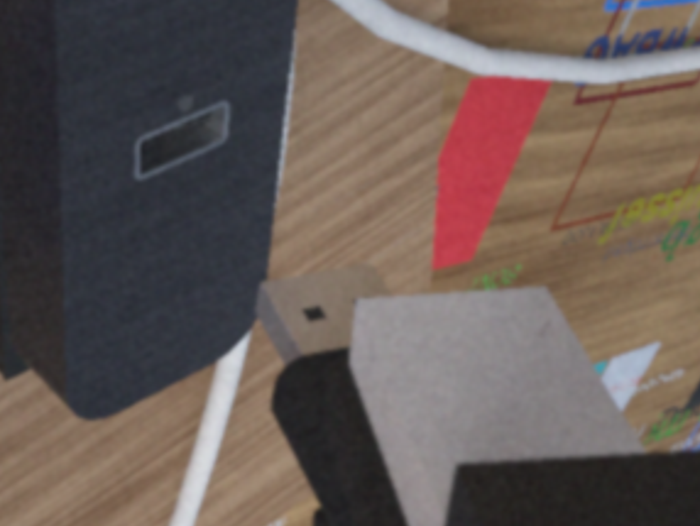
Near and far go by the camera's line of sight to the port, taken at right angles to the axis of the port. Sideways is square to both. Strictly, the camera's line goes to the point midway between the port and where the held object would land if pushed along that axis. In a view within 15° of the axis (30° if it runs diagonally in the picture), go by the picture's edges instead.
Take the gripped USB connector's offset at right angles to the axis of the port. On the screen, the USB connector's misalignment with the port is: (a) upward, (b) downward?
(b) downward
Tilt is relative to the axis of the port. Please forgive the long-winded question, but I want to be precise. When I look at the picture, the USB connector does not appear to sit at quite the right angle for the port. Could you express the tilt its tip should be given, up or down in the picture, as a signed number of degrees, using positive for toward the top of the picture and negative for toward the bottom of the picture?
-16°
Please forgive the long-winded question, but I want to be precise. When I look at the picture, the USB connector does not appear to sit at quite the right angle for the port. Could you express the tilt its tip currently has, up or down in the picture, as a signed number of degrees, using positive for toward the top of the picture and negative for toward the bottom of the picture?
+16°
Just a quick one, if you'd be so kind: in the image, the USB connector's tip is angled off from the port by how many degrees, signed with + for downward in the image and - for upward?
-16°
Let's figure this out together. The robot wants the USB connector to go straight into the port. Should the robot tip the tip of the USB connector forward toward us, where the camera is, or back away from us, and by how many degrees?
Forward toward us, 11 degrees.
